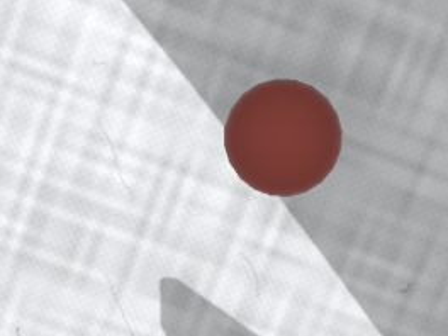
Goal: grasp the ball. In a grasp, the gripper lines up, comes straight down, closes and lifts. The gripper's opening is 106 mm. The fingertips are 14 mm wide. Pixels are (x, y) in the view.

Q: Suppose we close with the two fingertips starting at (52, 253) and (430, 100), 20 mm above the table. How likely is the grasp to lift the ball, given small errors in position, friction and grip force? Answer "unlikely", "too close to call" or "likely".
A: too close to call
